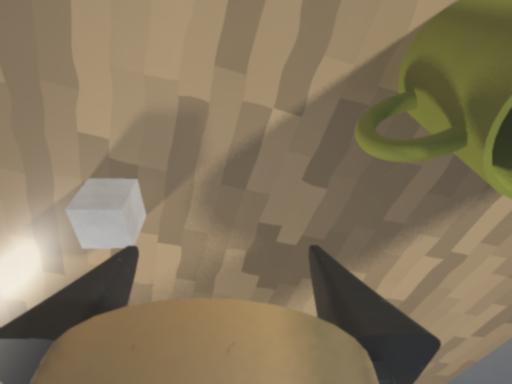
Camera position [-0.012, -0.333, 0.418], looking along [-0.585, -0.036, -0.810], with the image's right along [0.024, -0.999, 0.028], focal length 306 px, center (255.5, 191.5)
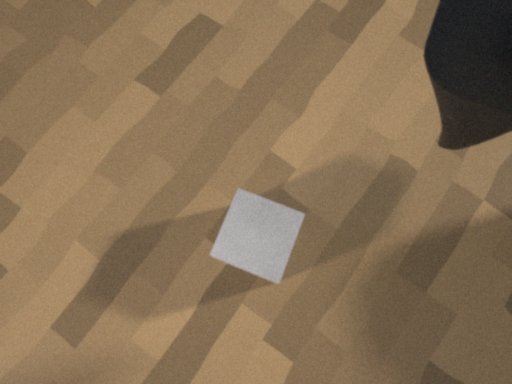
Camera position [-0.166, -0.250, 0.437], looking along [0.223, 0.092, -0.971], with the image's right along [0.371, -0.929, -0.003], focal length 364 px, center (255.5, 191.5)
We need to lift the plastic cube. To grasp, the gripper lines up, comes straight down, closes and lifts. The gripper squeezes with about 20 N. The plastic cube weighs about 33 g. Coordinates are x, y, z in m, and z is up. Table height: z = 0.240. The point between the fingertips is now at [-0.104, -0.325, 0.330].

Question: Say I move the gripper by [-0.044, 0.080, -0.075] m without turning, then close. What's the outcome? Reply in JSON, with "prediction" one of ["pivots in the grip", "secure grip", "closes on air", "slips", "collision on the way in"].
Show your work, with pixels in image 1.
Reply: Open fingertips: [63, 213] and [166, 214]
Their height above the table: 0.016 m
Way in: clear.
The fingers overlap it by 0.017 m from their tips.
Width at the pads: 0.032 m
Once gripped, the pads press on it head-on.
Weight: about 33 g
Center of mass: [110, 212], 0.002 m horizontally from the middle of where it's gripped
The pads can hold that.
Answer: {"prediction": "secure grip"}
